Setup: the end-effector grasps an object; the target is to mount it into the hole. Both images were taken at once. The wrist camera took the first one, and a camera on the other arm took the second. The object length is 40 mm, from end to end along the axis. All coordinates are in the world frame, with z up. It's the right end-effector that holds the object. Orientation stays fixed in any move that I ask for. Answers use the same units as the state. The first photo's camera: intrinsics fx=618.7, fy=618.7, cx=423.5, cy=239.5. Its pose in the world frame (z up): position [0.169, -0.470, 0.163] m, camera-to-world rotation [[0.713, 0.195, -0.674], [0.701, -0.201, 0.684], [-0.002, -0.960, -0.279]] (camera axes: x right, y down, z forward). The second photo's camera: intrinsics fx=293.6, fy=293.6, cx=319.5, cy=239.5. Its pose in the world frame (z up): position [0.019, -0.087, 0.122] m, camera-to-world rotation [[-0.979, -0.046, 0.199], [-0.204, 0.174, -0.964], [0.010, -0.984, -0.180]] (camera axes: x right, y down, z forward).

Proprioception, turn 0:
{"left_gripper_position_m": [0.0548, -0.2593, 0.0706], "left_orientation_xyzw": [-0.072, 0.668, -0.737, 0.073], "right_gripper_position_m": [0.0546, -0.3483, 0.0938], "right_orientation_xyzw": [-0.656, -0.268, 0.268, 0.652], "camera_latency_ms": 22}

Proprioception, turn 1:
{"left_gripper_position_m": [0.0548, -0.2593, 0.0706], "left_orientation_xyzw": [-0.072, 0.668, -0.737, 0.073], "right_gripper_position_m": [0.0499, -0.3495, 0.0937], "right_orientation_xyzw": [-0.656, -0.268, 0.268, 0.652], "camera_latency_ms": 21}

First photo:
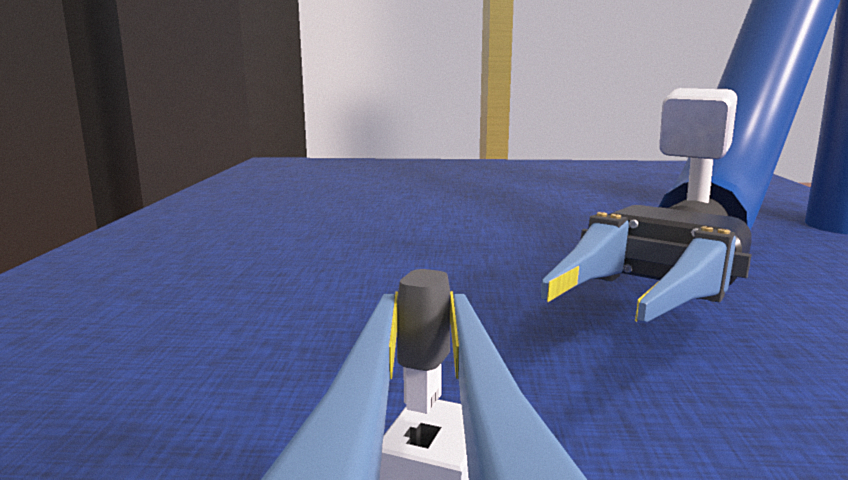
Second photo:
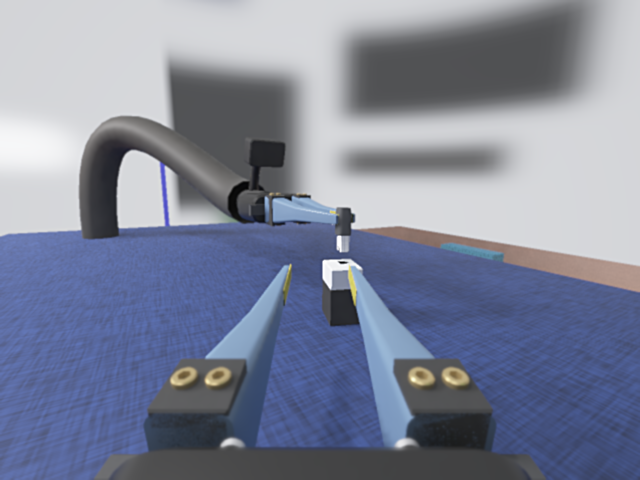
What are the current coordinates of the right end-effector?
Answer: [0.0499, -0.3495, 0.0937]
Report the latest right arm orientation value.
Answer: [-0.656, -0.268, 0.268, 0.652]
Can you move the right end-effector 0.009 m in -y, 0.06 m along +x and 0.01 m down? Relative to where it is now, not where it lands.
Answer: [0.0600, -0.0090, -0.0100]
